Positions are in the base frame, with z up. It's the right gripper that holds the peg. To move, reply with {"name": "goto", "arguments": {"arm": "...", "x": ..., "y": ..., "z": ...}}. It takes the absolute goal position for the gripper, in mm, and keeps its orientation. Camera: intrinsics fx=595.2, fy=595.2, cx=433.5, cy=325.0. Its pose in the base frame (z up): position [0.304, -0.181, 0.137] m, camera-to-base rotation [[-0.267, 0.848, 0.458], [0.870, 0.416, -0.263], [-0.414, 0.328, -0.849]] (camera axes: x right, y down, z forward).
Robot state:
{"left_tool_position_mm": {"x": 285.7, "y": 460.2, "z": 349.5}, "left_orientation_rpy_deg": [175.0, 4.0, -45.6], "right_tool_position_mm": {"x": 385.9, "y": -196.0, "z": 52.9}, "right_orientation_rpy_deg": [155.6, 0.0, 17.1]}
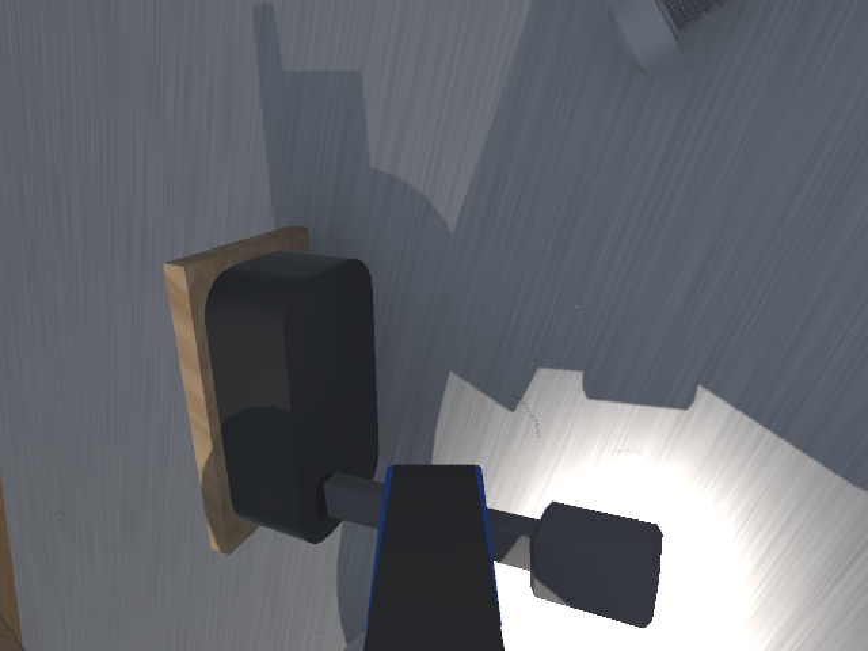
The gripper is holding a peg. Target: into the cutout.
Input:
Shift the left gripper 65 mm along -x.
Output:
{"name": "goto", "arguments": {"arm": "left", "x": 220.7, "y": 460.2, "z": 349.5}}

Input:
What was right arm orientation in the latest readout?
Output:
[155.6, 0.0, 17.1]

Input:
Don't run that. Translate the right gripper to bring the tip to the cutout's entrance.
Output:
{"name": "goto", "arguments": {"arm": "right", "x": 387.2, "y": -197.1, "z": 52.9}}
